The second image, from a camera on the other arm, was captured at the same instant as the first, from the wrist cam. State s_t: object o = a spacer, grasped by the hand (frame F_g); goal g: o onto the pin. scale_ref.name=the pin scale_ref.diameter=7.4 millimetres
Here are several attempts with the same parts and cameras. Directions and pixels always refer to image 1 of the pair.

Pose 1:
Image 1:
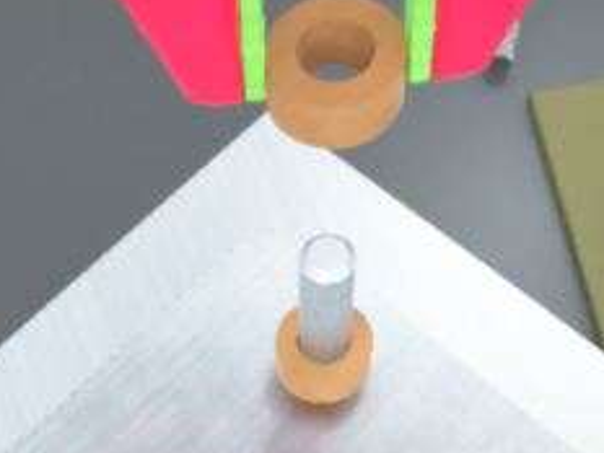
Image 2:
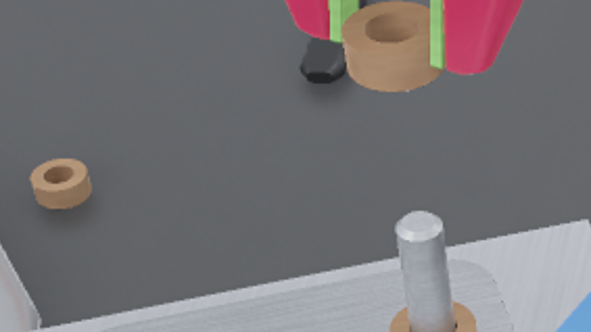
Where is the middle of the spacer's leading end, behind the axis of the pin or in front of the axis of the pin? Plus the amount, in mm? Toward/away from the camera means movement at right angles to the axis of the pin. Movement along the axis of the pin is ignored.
0 mm
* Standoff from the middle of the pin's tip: 29 mm

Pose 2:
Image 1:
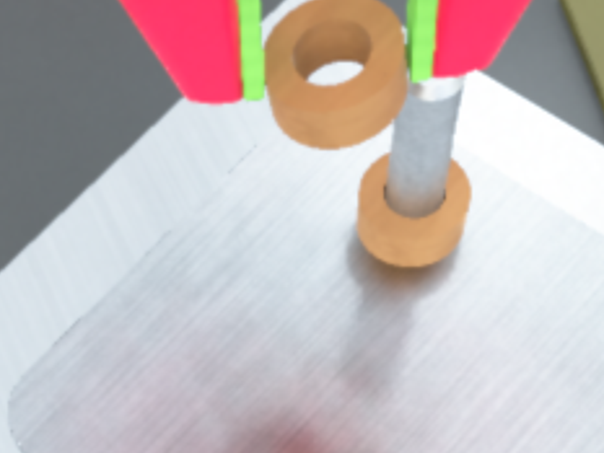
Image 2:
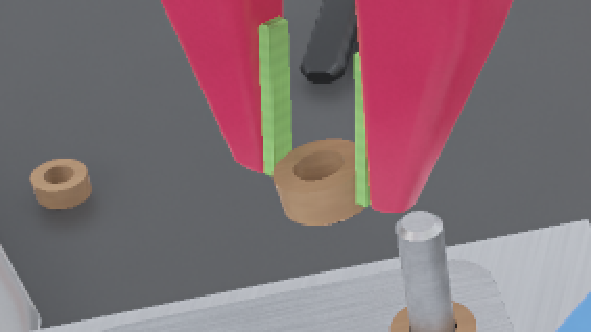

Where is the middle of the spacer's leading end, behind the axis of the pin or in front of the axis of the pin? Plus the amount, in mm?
In front, 9 mm
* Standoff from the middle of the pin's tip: 5 mm

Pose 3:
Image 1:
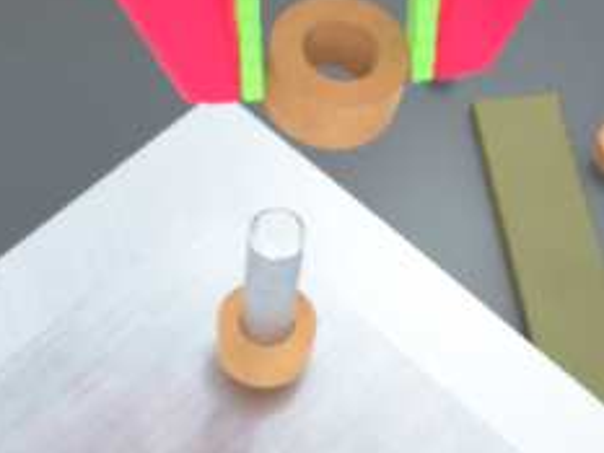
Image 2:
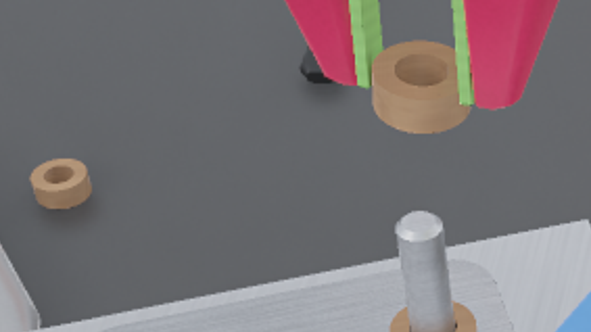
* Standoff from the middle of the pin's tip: 24 mm

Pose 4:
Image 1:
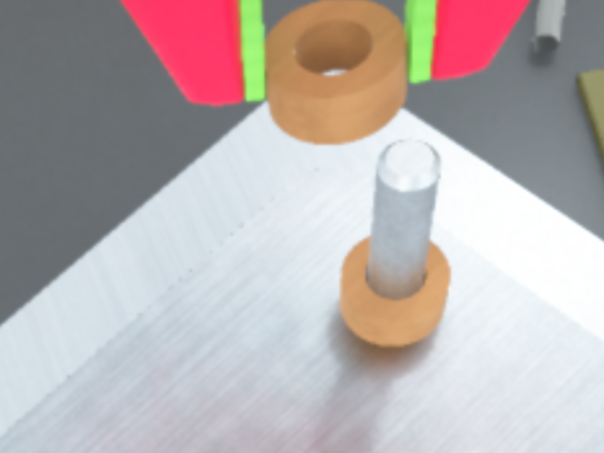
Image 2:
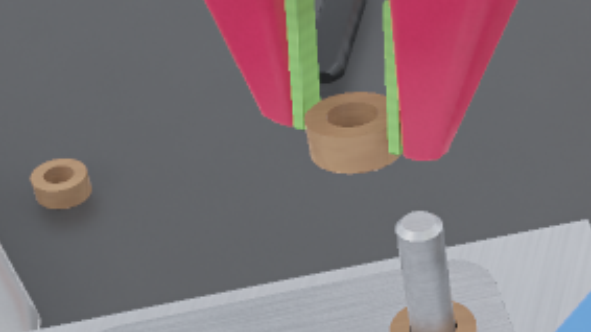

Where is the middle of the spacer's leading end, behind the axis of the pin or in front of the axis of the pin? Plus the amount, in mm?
In front, 2 mm
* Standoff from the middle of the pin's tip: 12 mm

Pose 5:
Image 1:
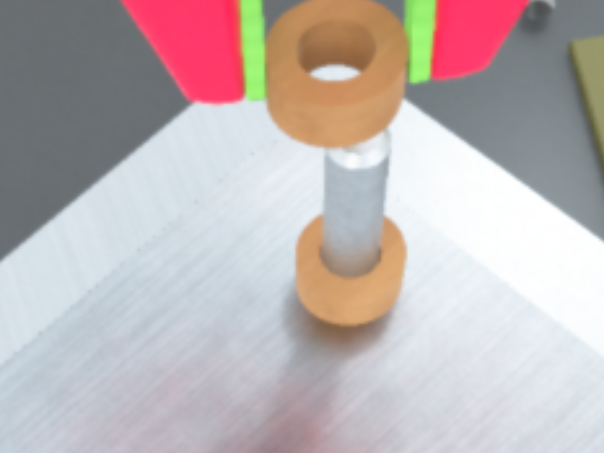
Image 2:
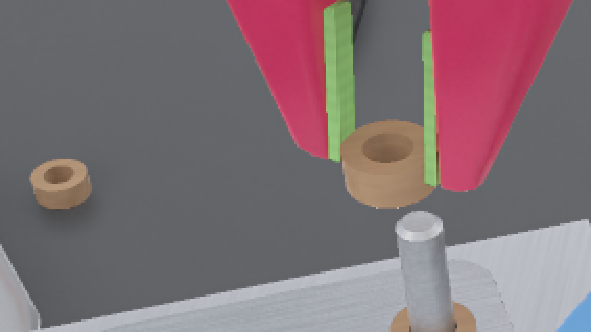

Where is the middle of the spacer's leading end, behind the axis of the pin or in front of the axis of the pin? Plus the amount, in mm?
In front, 1 mm
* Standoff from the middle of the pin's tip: 8 mm
